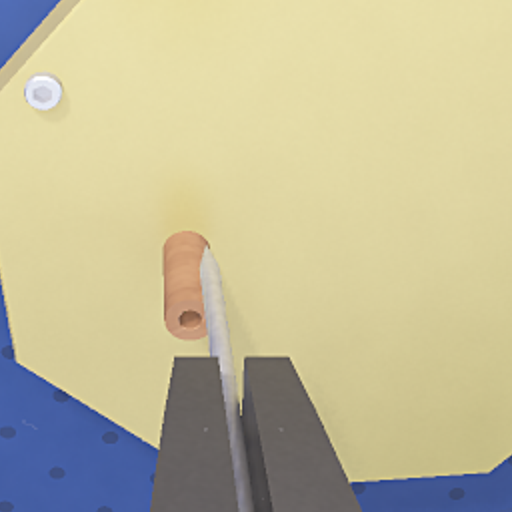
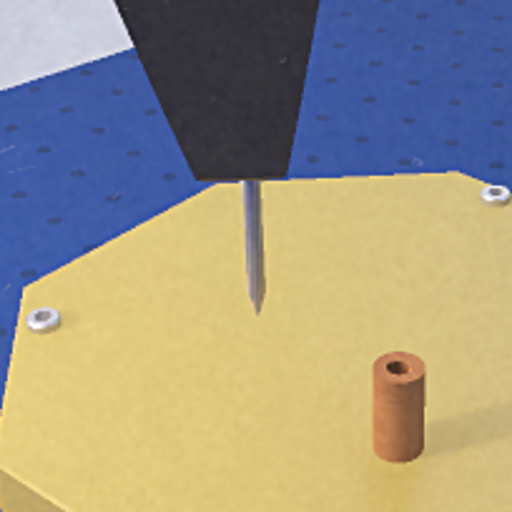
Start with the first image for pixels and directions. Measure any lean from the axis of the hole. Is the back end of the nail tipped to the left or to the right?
right

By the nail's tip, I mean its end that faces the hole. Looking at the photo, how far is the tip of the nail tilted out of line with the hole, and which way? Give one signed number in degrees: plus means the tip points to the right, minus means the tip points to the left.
-2°

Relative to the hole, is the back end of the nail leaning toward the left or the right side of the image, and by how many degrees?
Toward the right side, 2 degrees

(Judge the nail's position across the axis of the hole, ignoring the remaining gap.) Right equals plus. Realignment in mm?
-2.8 mm

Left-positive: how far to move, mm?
2.8 mm

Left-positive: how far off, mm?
-2.8 mm

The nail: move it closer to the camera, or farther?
Farther

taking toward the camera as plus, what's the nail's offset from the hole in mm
+18.6 mm
